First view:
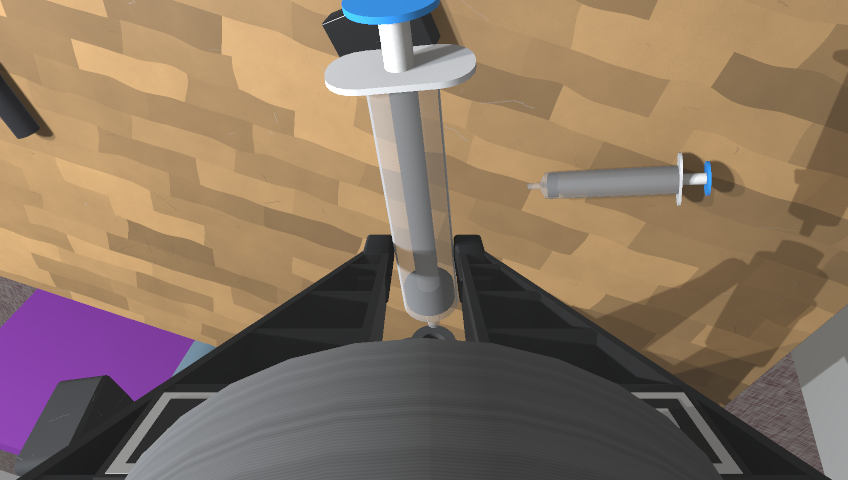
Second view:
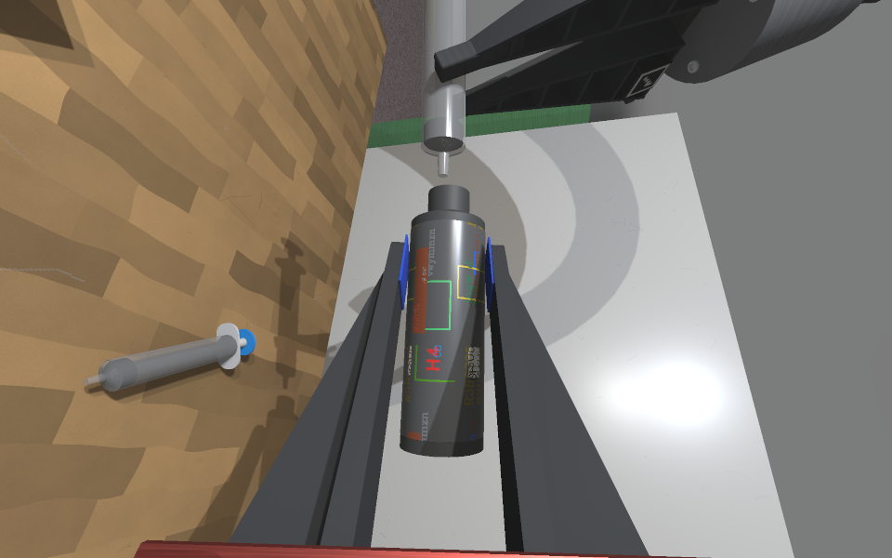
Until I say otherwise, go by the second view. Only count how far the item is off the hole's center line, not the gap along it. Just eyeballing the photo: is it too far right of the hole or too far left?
It's too far left.

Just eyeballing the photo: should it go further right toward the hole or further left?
It should go further right.

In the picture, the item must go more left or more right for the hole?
More right

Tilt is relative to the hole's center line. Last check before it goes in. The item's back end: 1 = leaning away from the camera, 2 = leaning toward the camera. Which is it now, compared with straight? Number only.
2

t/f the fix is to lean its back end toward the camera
false
